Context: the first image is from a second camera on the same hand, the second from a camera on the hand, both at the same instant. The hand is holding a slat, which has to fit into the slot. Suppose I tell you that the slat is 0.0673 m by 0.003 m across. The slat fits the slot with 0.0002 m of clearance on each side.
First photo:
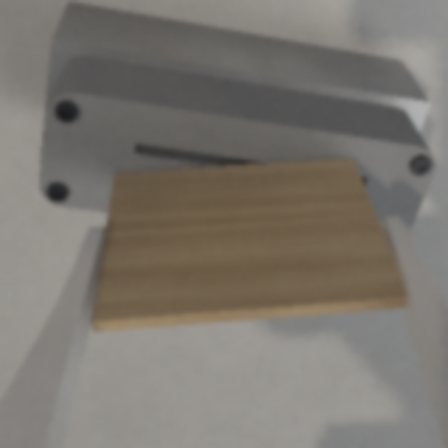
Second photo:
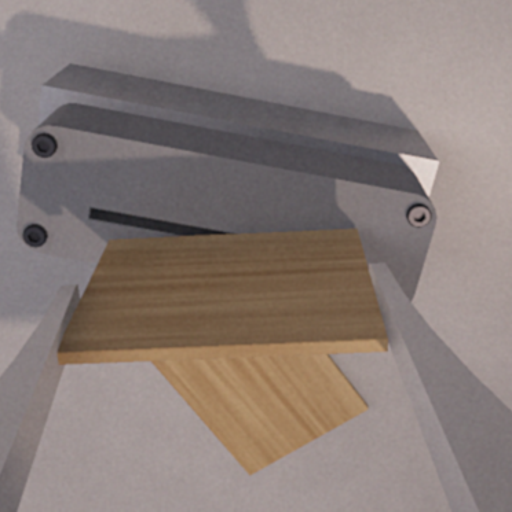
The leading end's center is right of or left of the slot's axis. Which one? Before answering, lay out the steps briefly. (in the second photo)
Leading end at (233, 238), slot at (212, 236)
Gap along the axis ≈ 1.5 mm
Pushed straight in, it lands at (233, 236)
Its miss has a component of 20.4 px right
Scale that way ≈ 3.66 px/mm
Offset = 20.4 / 3.66 = 5.6 mm
Answer: Right
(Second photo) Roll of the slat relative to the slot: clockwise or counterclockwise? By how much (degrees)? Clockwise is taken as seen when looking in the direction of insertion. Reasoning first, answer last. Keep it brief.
Across its leading end, its midline runs from (110, 244) to (357, 233)
Matched to the slot, that would run from (110, 216) to (353, 260)
So it's rolled about 14° counterclockwise
Answer: 14 deg counterclockwise
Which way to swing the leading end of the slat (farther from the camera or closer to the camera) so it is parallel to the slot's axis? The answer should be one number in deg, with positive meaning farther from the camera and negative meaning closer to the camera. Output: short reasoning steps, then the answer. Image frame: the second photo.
If it were straight, the slat would be seen about 24° from end-on
It's seen about 24° from end-on
Its back end leans 24 - 24 = 0°
Answer: 0
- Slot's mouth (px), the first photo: (253, 166)
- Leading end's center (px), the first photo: (234, 169)
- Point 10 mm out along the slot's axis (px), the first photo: (257, 186)
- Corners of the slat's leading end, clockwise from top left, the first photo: (114, 172), (352, 157), (352, 166), (115, 181)
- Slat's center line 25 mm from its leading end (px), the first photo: (241, 224)
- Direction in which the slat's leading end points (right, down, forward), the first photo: [-0.07, -0.48, 0.88]
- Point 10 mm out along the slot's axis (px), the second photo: (210, 251)
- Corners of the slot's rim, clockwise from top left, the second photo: (90, 208), (335, 252), (332, 263), (89, 219)
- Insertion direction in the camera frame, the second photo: [0.01, -0.34, 0.94]
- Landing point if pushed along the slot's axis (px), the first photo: (234, 166)
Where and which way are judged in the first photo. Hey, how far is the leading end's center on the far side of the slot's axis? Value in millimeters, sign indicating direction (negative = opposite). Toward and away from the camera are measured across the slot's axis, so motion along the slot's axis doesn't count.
-1.0
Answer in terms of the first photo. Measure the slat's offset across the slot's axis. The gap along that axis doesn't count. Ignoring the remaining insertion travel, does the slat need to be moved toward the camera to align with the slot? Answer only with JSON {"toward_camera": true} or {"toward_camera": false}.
{"toward_camera": false}
